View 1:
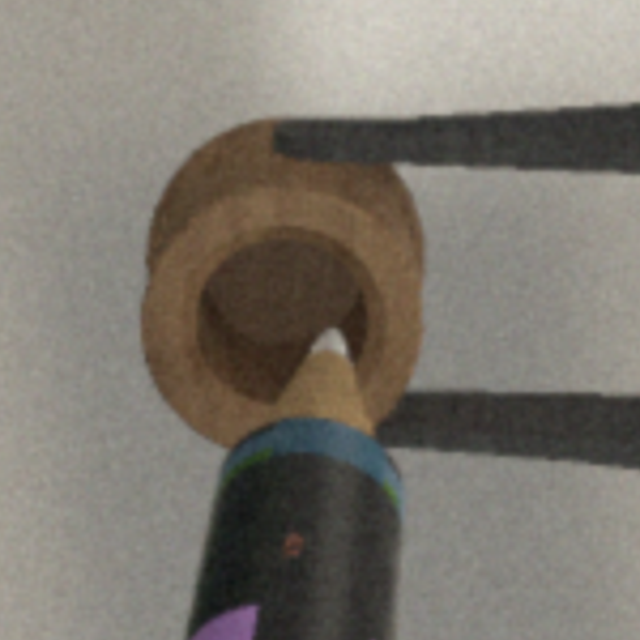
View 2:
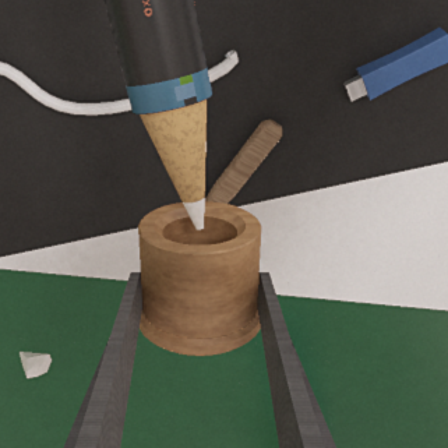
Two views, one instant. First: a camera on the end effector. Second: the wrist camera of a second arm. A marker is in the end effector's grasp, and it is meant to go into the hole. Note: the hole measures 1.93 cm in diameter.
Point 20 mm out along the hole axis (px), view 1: (277, 393)
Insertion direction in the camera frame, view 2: [0.00, 0.88, 0.48]
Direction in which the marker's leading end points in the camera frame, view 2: [0.20, 0.89, 0.41]
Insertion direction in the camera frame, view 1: [0.06, -0.47, 0.88]
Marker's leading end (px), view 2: (199, 228)
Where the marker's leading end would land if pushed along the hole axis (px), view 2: (199, 234)
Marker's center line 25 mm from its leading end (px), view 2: (177, 127)
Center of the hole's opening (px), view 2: (199, 224)
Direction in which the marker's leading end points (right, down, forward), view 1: [0.13, -0.64, 0.76]
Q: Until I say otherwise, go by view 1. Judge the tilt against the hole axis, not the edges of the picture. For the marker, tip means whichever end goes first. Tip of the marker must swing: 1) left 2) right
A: 1
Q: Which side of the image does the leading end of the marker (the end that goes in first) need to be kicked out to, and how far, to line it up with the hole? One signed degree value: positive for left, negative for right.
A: 4°
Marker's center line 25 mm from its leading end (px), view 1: (314, 464)
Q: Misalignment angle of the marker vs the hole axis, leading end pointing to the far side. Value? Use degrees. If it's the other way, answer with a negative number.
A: -12
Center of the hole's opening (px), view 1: (281, 329)
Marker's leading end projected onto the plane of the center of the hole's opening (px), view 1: (331, 330)
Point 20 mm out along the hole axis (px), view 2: (199, 148)
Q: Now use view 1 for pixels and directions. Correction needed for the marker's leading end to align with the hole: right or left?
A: Left
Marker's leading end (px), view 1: (331, 335)
